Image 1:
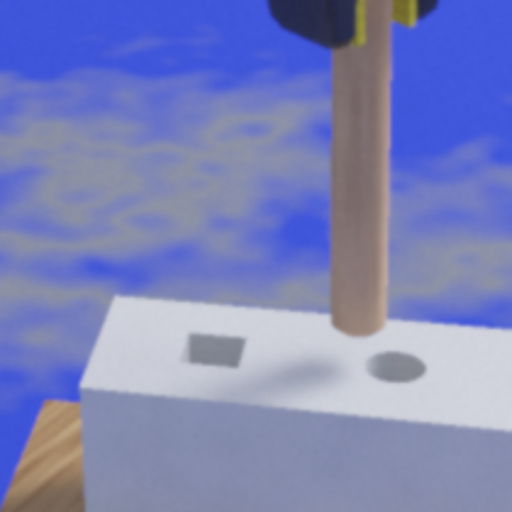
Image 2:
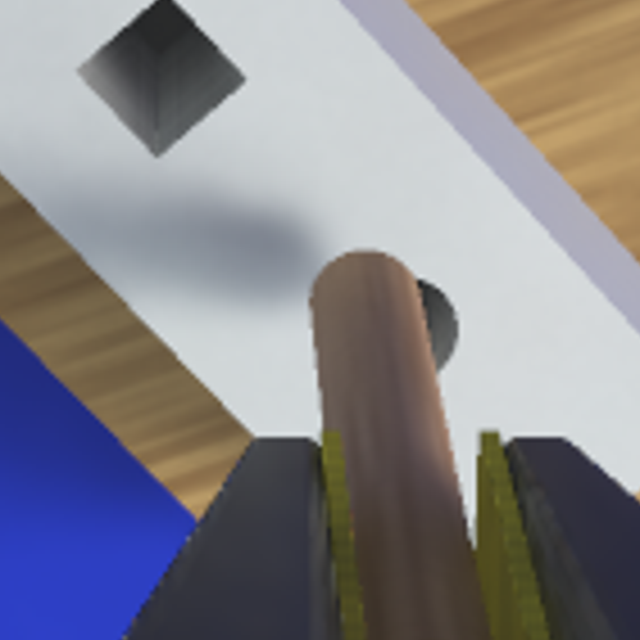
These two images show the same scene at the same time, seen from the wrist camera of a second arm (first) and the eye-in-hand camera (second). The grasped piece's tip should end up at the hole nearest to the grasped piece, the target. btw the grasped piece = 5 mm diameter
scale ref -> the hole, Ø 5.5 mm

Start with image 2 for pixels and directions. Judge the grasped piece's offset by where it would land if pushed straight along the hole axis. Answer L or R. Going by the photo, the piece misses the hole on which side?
L

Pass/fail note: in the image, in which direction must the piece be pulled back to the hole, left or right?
Right

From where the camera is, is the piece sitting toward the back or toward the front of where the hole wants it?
front

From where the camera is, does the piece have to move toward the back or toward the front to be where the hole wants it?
back

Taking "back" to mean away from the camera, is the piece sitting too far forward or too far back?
too far forward
